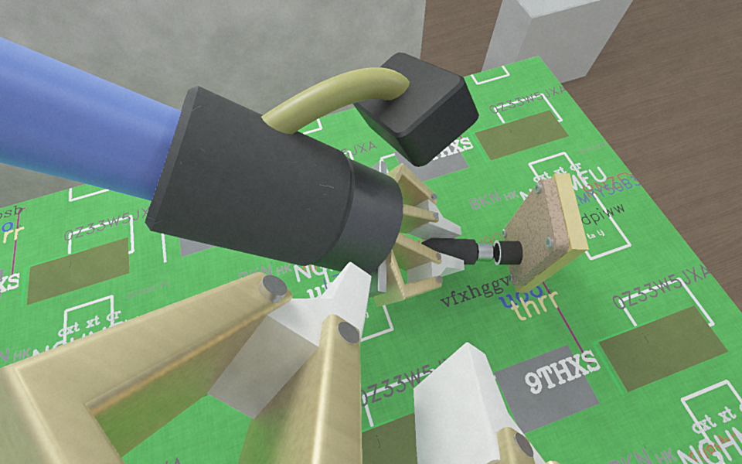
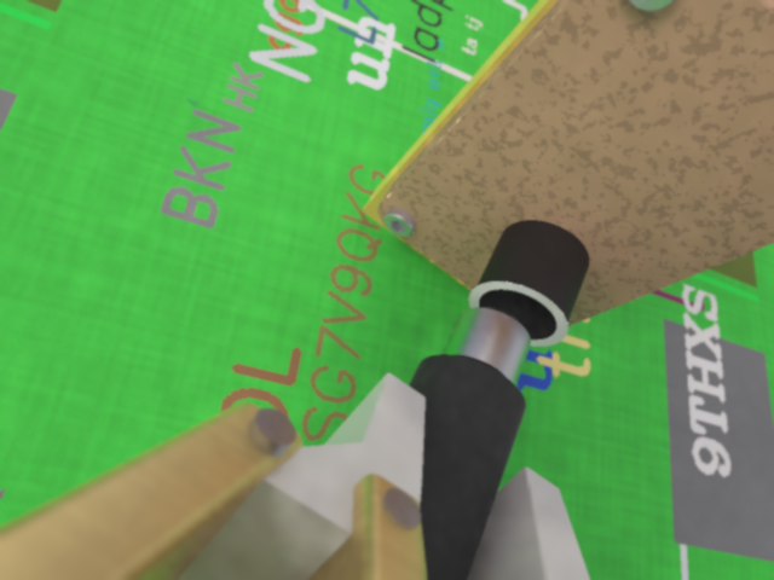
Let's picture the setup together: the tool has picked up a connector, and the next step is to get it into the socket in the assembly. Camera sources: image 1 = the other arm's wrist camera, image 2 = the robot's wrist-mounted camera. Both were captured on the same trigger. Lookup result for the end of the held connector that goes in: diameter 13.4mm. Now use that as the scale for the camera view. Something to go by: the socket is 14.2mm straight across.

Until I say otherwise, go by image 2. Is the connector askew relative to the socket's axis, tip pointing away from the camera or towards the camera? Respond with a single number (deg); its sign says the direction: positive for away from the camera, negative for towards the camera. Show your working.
Tip at (496, 323)
30 mm back along its center line: (434, 476)
If it were straight, that would be at (429, 477)
The difference has a component of 2.9 px towards the camera
At about 1.91 px/mm, that's 2.9 / 1.91 = 1.5 mm
Its rear end leans asin(1.5 / 30) = 3° that way, so its tip points away from the camera
So: 3

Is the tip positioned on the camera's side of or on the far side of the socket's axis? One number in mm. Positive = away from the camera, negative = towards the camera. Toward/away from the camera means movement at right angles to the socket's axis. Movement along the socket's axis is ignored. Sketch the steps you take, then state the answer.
Image 2: tip at (496, 323), socket at (516, 315)
Image 1: tip at (492, 252), socket at (496, 252)
Let g be the gap along the axis, d the offset away from image 2's camera, and s the offset to the right in image 2
s ≈ -2.6 mm
In image 2 it looks 2.8 mm out along the axis: 0.84 g + 0.54 d + 0.01 s = 2.8
In image 1 it looks -0.1 mm across the axis (down is positive): 0.71 d + 0.7 s = -0.1
Solving: g = 1.8 mm, d = 2.4 mm
So: 2.4

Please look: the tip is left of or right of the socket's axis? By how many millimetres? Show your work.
Tip at (496, 323), socket at (516, 315)
Gap along the axis ≈ 1.8 mm
Pushed straight in, it lands at (500, 316)
Its miss has a component of 15.0 px left
Scale that way ≈ 5.78 px/mm
Offset = 15.0 / 5.78 = 2.6 mm
So: Left, 2.6 mm
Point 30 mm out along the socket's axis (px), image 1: (454, 252)
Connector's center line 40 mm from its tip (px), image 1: (437, 250)
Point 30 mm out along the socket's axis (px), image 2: (451, 469)
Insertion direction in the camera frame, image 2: [0.43, -0.76, 0.49]
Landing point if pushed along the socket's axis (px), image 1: (495, 252)

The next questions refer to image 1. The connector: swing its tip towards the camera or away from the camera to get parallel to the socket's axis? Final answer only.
Towards
